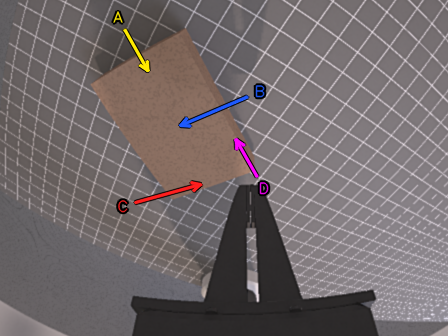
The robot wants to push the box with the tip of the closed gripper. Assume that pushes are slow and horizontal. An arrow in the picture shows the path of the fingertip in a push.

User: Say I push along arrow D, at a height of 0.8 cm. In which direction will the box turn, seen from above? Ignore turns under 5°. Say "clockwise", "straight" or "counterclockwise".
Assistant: counterclockwise
